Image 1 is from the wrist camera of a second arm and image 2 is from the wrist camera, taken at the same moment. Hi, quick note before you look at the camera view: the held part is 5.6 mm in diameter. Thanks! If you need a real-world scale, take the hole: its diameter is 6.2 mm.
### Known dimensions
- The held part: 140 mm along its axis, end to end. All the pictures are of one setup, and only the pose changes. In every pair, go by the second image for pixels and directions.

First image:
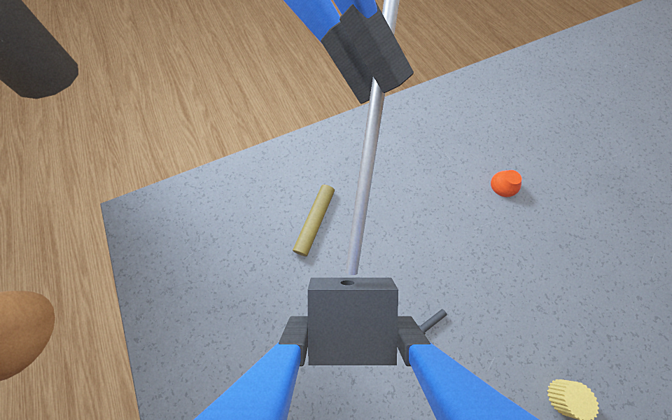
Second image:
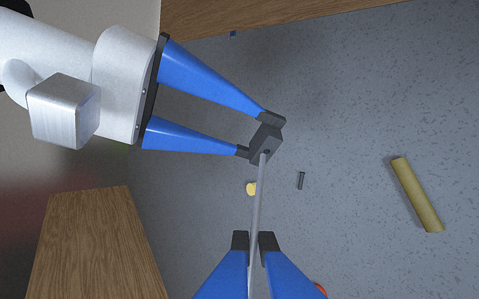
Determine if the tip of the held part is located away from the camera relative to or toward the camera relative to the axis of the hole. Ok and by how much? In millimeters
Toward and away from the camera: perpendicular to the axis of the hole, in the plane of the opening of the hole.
Toward, 0.8 mm
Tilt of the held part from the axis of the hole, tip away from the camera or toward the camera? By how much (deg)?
Toward, 4°
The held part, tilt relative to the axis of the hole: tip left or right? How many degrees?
Right, 8°

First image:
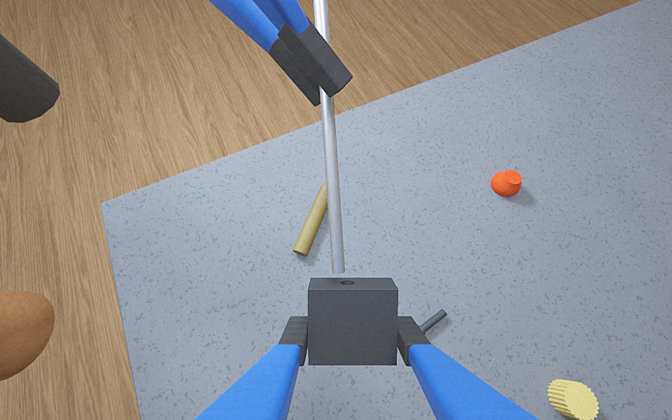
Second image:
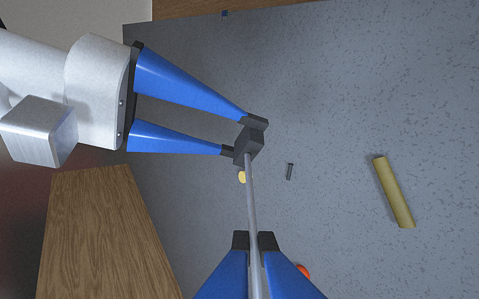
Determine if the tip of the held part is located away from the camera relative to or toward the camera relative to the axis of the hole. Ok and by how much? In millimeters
Toward, 5.2 mm
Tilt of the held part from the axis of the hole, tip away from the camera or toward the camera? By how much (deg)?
Away, 3°
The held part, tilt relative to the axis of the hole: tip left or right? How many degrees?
Left, 3°

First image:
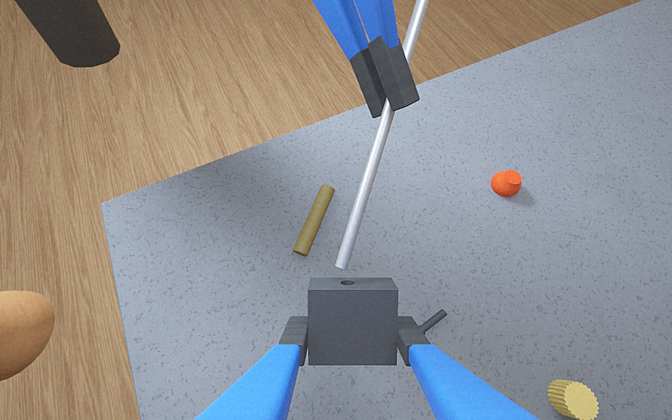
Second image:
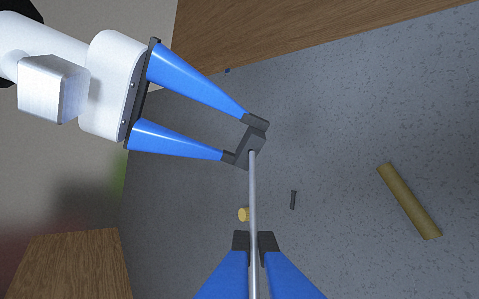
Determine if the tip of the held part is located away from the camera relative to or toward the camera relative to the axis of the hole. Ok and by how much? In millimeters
Toward, 2.7 mm
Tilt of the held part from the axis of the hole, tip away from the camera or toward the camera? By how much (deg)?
Toward, 19°
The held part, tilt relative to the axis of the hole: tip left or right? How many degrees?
Right, 1°

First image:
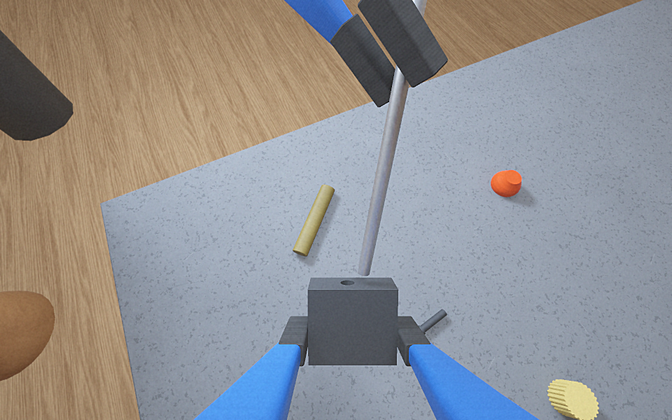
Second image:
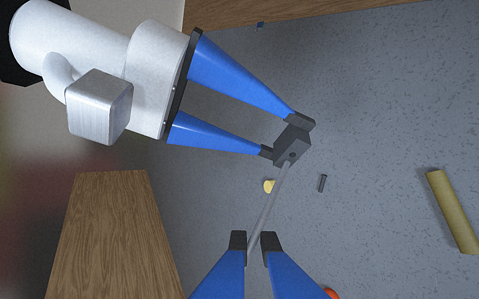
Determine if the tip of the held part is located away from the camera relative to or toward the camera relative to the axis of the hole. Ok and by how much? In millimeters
Away, 4.6 mm
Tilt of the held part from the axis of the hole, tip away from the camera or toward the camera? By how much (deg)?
Away, 4°
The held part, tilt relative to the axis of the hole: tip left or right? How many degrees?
Right, 18°

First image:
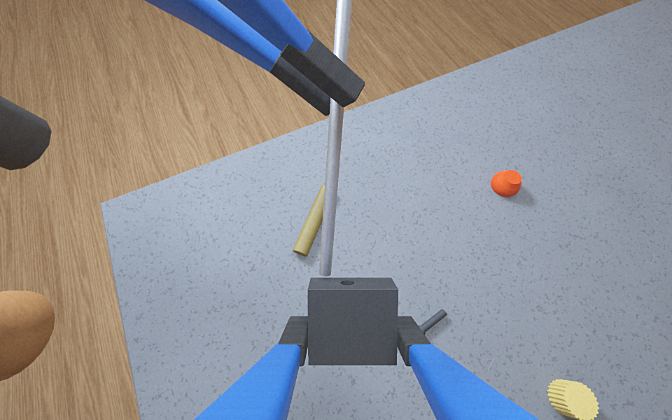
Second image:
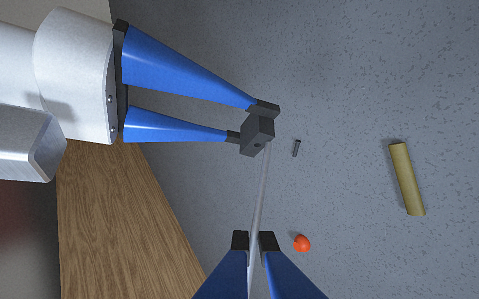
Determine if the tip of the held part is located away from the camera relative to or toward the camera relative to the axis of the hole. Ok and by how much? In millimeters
Toward, 6.0 mm
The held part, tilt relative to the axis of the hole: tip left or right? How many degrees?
Right, 10°
